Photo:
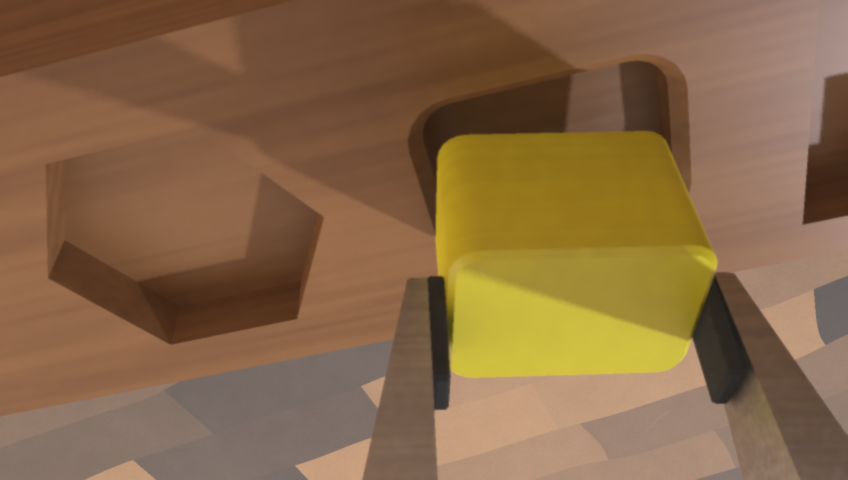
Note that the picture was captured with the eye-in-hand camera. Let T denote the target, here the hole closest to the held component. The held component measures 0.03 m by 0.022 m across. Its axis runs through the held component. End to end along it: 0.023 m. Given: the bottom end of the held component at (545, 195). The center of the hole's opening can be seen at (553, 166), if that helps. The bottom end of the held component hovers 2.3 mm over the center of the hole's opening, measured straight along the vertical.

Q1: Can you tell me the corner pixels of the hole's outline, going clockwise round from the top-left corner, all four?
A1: (414, 120), (670, 60), (678, 208), (456, 255)

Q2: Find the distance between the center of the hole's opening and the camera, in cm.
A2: 11.4 cm

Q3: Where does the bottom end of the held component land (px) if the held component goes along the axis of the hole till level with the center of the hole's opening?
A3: (543, 185)

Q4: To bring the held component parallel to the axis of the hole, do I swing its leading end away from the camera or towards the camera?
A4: Away

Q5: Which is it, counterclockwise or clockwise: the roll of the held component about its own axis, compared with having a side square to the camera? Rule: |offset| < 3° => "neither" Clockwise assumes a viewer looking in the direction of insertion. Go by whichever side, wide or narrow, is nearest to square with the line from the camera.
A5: Clockwise

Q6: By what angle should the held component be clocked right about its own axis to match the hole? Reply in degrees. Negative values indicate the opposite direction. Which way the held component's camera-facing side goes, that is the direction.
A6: -14.4

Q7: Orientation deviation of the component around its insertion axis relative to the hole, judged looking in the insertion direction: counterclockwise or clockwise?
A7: clockwise

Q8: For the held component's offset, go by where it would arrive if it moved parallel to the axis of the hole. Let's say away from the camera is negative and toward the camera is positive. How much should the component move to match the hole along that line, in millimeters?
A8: +2.7 mm

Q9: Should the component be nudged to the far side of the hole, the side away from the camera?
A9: No
